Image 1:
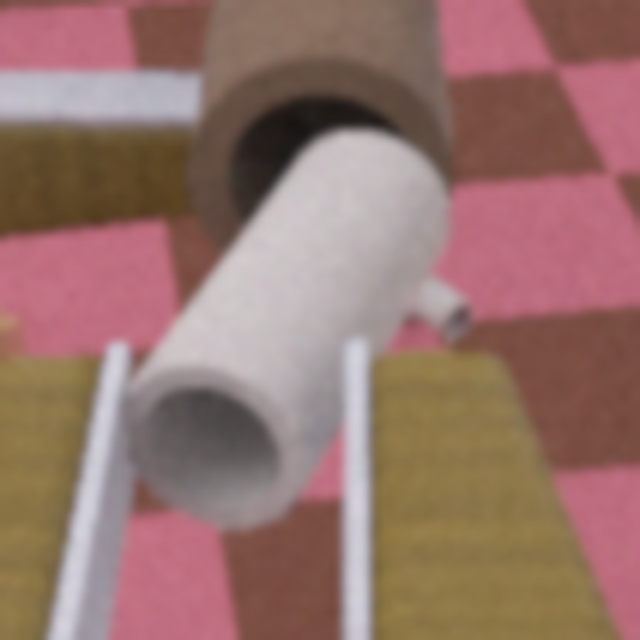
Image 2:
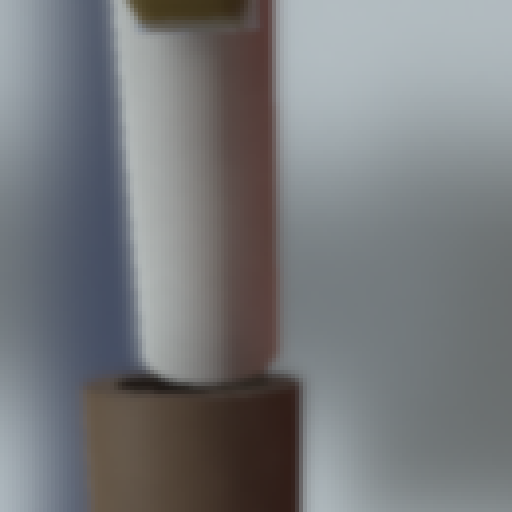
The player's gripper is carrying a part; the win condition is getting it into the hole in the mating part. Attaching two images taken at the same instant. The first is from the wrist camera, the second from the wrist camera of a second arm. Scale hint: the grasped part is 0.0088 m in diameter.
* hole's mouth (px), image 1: [321, 179]
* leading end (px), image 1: [369, 210]
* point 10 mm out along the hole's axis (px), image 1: [318, 274]
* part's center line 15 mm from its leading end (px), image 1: [271, 358]
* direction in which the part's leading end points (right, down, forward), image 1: [0.32, -0.51, 0.80]
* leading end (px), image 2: [211, 353]
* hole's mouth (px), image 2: [192, 382]
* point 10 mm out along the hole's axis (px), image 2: [186, 208]
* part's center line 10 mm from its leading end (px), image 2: [203, 190]
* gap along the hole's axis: 1.5 mm
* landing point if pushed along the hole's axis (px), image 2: [211, 377]
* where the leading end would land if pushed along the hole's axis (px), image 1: [368, 196]
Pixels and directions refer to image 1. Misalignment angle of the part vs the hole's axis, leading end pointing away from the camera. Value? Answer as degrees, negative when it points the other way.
-1
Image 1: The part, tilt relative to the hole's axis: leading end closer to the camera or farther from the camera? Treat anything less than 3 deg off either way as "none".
none
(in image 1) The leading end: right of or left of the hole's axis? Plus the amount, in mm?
2.5 mm right
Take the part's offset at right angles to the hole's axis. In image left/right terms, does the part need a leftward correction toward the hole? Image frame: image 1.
Yes
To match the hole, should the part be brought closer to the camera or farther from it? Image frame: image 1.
Closer
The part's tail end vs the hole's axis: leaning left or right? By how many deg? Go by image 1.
18 deg left
